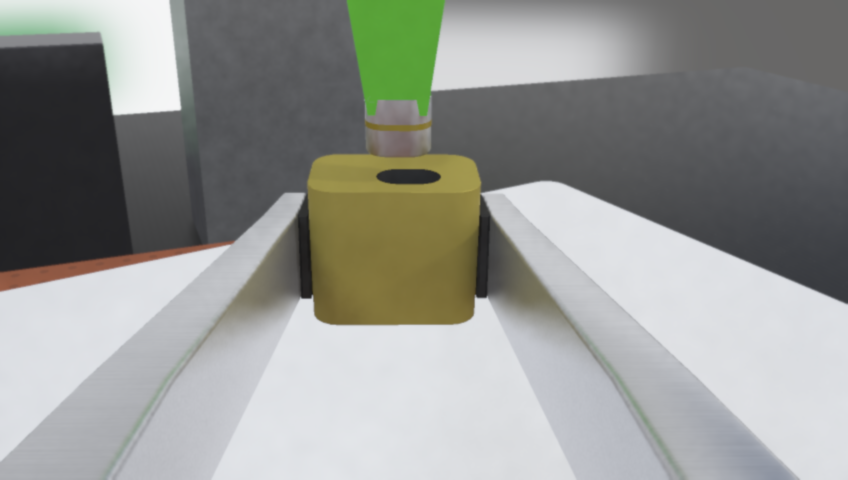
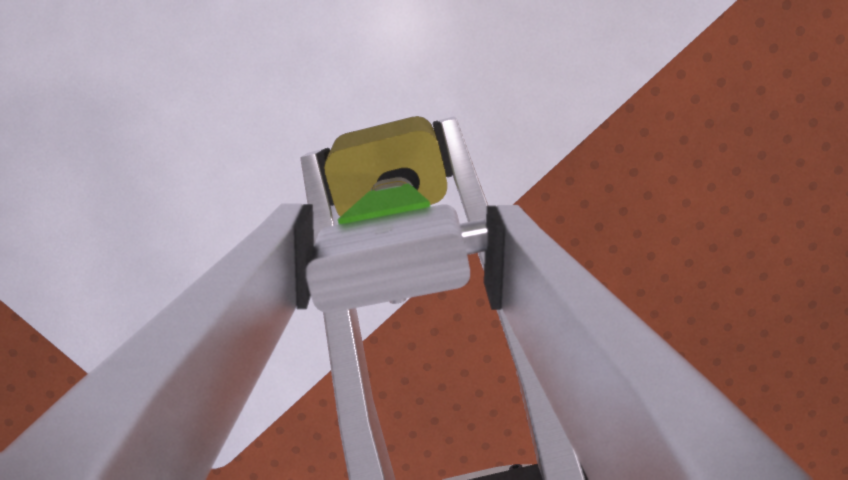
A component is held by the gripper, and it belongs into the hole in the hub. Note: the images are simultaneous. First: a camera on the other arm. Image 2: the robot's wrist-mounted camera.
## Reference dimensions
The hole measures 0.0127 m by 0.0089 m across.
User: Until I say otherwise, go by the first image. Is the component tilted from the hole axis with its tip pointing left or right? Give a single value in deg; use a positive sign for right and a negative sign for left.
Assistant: 1
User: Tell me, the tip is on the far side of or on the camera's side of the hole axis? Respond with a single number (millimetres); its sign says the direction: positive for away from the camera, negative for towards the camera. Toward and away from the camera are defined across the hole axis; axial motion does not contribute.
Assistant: -0.9
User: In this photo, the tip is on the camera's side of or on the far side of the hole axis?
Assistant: Camera's side
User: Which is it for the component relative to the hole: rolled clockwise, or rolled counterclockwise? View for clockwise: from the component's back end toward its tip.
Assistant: Clockwise
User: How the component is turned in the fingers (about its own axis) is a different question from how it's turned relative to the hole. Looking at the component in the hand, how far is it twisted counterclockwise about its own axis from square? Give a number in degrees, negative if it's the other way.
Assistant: 12
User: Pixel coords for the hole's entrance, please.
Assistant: [408, 176]
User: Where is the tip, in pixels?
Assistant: [398, 150]
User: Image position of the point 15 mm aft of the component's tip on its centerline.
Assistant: [397, 72]
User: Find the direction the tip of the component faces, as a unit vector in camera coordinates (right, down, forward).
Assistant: [-0.01, 0.91, 0.42]
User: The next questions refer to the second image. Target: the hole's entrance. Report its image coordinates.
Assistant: [398, 184]
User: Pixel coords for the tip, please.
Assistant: [392, 193]
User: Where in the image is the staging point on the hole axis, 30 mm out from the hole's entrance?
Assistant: [398, 211]
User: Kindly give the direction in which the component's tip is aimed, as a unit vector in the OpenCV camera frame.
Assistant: [-0.03, -0.30, 0.95]
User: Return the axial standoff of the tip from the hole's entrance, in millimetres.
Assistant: 5.5
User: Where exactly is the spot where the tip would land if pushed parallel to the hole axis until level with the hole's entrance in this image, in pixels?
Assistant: [392, 188]
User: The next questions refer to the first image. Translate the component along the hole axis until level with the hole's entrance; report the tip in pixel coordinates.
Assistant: [398, 177]
